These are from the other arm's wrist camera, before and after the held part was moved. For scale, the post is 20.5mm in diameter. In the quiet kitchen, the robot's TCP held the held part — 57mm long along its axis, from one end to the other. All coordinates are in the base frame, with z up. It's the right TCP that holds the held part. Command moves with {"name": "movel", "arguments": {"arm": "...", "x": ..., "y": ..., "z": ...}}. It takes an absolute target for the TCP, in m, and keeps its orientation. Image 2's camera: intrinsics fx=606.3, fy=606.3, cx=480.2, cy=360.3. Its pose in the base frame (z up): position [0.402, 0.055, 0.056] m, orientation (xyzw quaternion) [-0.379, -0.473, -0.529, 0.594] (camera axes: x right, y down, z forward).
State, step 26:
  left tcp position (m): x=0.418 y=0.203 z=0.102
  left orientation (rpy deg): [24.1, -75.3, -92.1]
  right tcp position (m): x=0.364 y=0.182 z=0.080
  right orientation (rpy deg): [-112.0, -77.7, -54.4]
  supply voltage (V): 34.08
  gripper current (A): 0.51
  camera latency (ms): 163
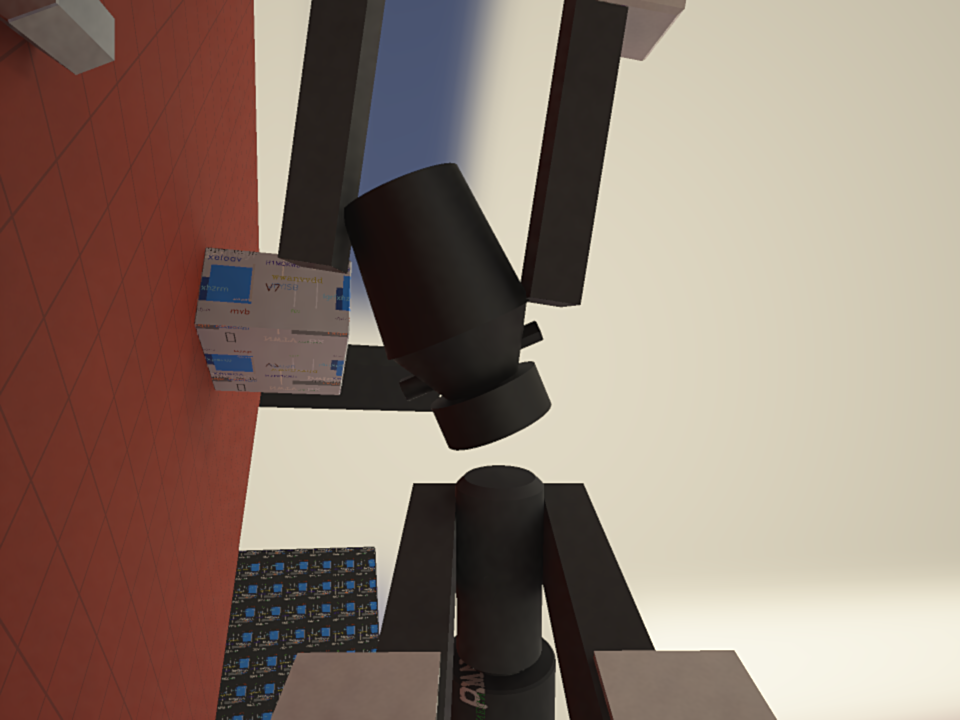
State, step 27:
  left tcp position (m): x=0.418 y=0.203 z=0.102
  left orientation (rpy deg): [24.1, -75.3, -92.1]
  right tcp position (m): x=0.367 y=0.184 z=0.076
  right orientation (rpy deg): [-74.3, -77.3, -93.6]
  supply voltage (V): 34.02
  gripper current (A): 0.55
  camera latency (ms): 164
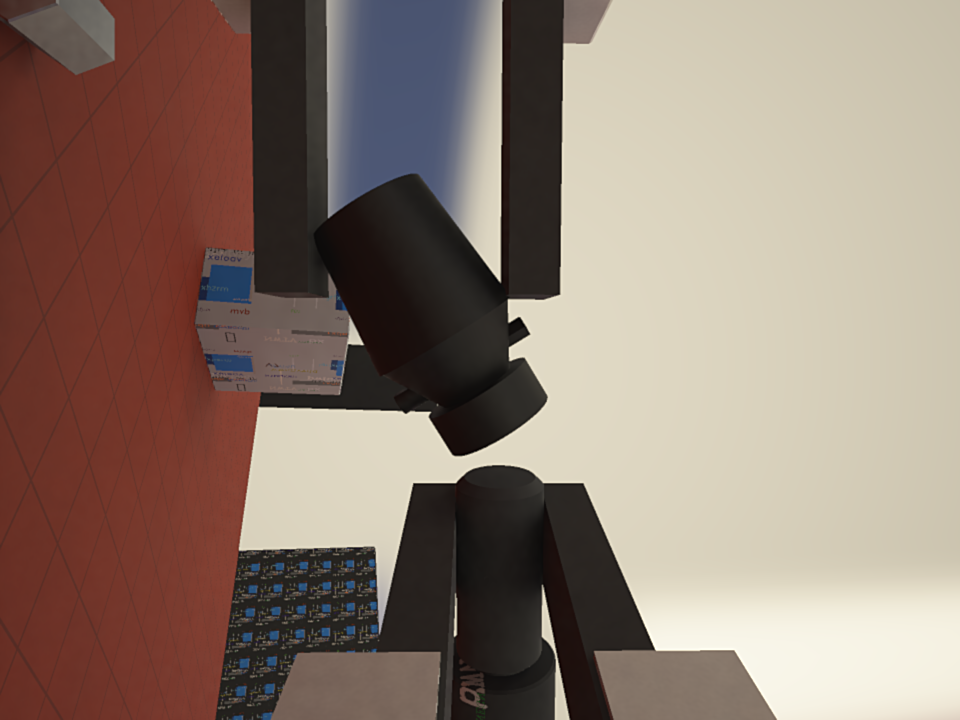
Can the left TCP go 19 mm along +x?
{"name": "movel", "arguments": {"arm": "left", "x": 0.437, "y": 0.203, "z": 0.102}}
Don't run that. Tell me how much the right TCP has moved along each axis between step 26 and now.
x=0.003 y=0.002 z=-0.004
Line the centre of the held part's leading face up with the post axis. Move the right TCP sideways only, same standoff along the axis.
{"name": "movel", "arguments": {"arm": "right", "x": 0.367, "y": 0.184, "z": 0.076}}
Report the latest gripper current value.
0.55 A
